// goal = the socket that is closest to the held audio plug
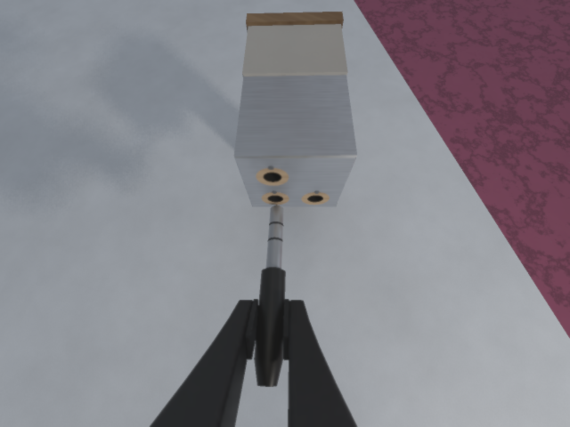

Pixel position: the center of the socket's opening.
(275, 198)
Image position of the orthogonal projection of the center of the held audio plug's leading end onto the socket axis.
(275, 202)
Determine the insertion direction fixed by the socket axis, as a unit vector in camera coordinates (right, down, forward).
[0.01, -0.92, 0.40]
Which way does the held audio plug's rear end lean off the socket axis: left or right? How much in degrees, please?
Left, 1.4°
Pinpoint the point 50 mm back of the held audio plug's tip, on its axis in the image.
(270, 327)
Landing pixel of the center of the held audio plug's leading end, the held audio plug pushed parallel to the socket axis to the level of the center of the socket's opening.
(277, 204)
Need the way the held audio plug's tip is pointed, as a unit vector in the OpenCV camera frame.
[0.03, -0.85, 0.52]
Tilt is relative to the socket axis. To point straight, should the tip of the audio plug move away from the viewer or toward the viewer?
toward
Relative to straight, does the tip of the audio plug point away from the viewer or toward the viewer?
away
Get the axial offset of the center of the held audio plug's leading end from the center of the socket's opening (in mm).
1.6 mm
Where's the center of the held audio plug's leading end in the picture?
(277, 207)
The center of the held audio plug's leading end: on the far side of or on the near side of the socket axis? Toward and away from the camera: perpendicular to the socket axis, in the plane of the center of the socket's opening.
Far side
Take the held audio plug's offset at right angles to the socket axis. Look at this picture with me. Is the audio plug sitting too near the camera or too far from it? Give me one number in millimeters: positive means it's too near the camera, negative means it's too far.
-5.9 mm
